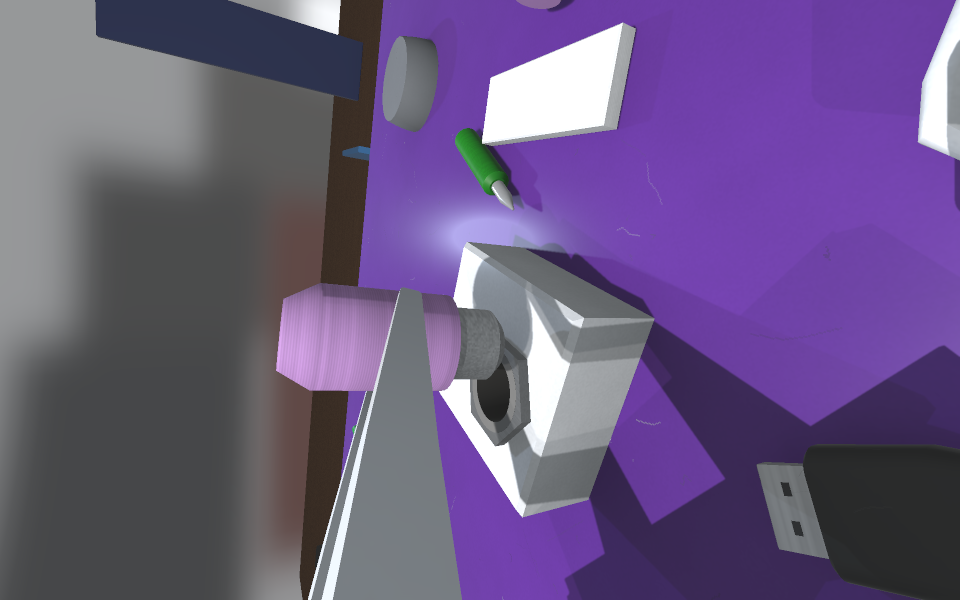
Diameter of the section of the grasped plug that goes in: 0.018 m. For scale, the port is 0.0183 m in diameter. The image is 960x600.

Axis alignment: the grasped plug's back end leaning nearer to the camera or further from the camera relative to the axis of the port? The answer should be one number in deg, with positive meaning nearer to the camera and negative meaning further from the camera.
-4
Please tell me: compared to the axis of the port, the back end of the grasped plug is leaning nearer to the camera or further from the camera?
further
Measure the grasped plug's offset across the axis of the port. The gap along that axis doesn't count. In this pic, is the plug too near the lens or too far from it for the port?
Too near
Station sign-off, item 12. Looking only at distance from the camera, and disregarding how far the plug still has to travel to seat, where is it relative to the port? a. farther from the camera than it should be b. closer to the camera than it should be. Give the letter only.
b
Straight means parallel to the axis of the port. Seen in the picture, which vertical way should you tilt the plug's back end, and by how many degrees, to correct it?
Down, 4°
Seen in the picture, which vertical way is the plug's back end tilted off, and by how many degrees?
Up, 4°
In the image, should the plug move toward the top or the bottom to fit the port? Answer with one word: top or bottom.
bottom
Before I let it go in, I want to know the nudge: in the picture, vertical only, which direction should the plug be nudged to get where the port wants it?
Down
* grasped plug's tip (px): [493, 344]
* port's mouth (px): [492, 388]
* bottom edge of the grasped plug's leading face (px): [493, 369]
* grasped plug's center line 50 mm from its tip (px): [285, 334]
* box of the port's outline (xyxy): [476, 356, 510, 422]
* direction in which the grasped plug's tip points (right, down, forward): [0.91, 0.09, 0.40]
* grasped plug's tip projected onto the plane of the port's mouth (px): [508, 344]
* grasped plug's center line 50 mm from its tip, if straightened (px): [285, 350]
